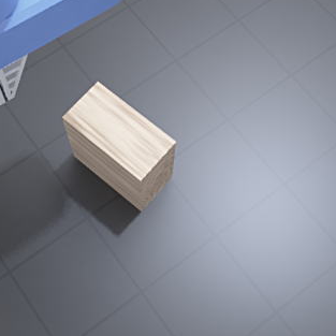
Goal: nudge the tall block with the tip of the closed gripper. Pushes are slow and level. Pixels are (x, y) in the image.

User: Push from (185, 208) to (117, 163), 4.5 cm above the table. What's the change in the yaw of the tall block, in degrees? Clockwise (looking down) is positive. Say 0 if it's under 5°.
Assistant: 22
